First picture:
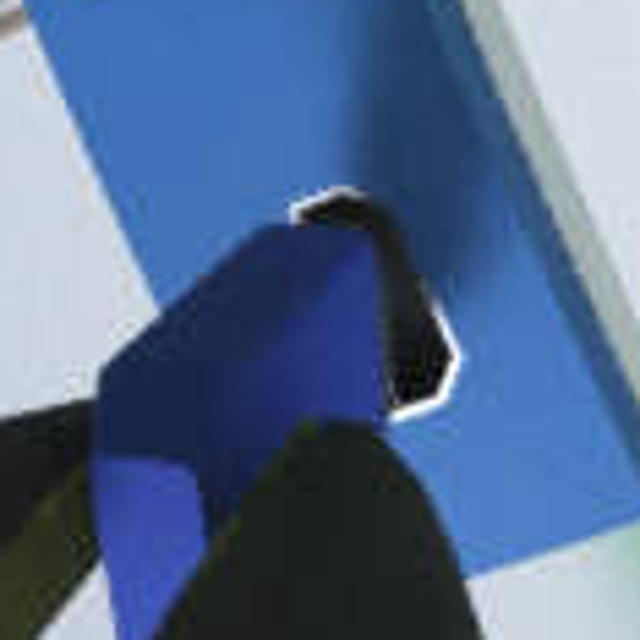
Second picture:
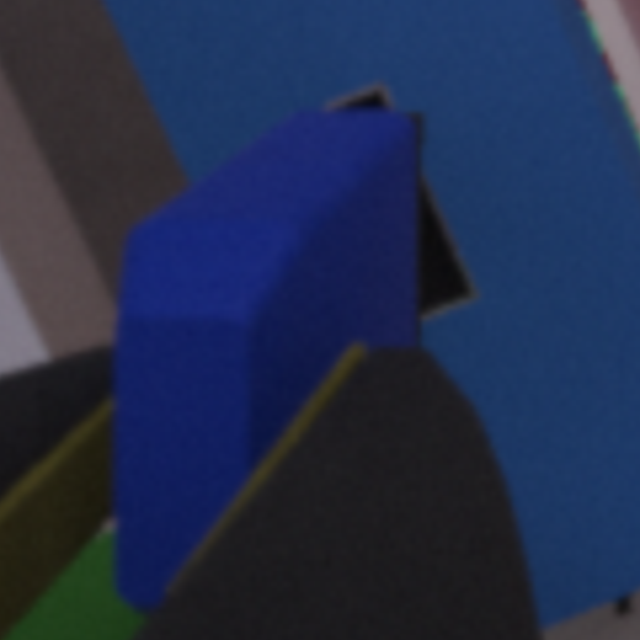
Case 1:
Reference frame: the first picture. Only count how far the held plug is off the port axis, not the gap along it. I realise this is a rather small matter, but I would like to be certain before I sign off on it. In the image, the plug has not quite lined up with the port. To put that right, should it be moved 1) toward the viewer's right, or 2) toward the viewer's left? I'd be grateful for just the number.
1

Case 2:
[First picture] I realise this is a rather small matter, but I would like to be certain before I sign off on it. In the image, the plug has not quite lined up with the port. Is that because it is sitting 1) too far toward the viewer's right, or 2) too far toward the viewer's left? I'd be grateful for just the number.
2

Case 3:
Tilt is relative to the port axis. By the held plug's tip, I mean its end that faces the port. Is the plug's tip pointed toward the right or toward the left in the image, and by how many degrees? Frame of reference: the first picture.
Toward the right, 2°

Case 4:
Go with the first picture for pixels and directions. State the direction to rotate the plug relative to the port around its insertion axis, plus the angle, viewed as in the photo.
counterclockwise, 24°
